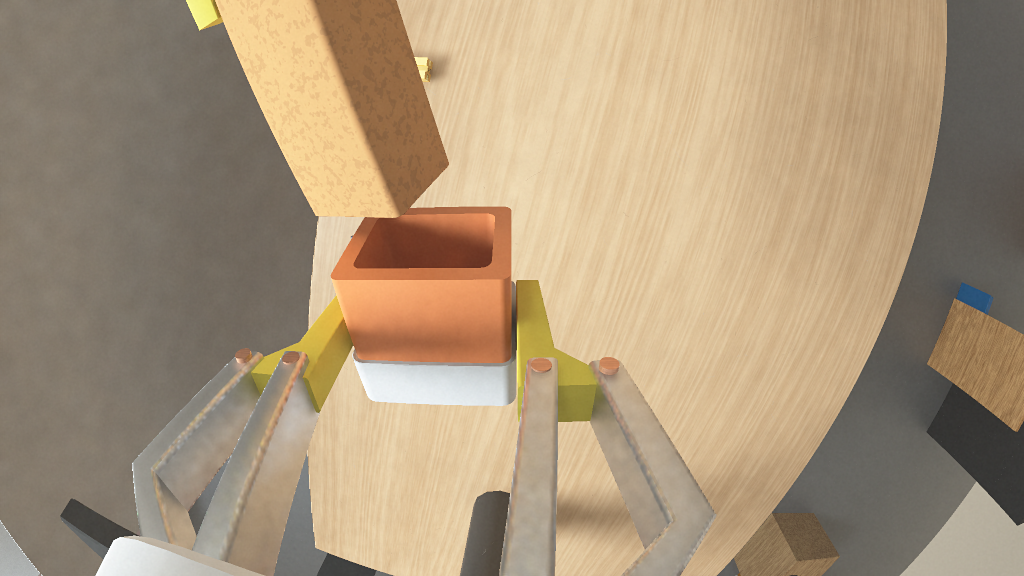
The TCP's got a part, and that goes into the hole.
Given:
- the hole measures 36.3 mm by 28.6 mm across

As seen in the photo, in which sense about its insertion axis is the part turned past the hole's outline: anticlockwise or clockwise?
clockwise
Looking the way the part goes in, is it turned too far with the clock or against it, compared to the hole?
With it
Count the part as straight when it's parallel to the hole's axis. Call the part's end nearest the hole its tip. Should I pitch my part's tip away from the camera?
No.
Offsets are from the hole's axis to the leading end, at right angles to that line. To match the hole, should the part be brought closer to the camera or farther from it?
Closer
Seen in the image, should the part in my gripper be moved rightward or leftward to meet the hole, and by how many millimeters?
Rightward, 11.4 mm
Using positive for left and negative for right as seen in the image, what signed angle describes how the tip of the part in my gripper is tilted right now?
-13°
